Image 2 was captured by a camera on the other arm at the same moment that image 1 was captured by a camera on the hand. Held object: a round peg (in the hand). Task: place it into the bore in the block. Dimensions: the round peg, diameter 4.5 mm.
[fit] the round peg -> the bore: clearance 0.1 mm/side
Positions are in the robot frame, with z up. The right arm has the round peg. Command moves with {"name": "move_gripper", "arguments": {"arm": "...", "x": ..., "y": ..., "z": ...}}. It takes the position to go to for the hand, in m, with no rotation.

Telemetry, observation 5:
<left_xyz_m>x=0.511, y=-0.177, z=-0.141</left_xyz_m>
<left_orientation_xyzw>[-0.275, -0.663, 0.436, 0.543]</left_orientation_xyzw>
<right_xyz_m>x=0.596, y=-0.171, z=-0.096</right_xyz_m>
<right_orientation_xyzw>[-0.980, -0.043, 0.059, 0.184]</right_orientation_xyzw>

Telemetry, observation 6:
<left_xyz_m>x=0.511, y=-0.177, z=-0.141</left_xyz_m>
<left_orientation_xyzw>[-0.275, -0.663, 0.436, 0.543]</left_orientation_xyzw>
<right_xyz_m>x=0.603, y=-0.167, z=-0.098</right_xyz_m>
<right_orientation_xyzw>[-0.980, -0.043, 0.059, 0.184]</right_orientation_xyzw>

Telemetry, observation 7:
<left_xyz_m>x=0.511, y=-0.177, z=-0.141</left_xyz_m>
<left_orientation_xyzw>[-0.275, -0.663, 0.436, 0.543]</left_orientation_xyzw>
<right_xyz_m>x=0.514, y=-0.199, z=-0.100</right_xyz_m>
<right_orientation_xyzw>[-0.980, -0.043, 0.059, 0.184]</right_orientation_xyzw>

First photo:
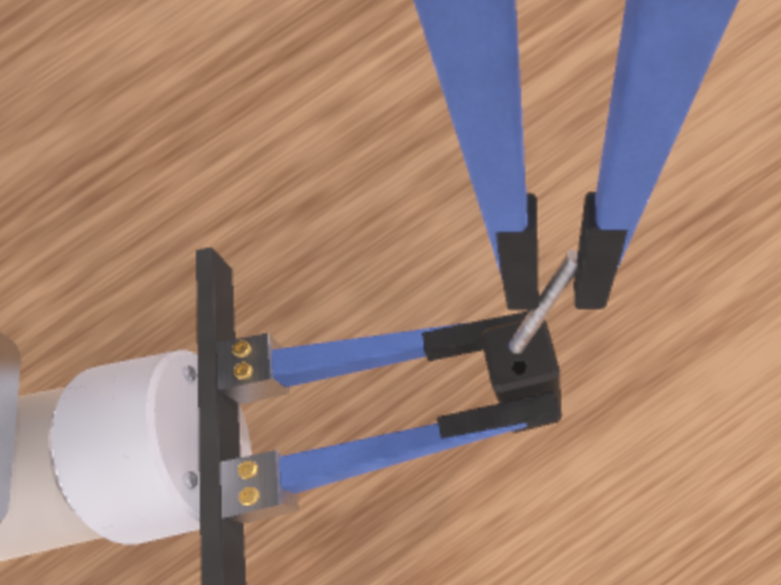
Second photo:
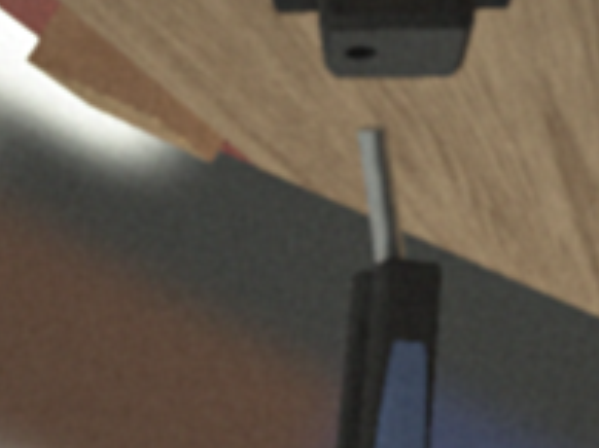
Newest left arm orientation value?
[-0.275, -0.663, 0.436, 0.543]

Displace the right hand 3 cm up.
{"name": "move_gripper", "arguments": {"arm": "right", "x": 0.514, "y": -0.199, "z": -0.070}}
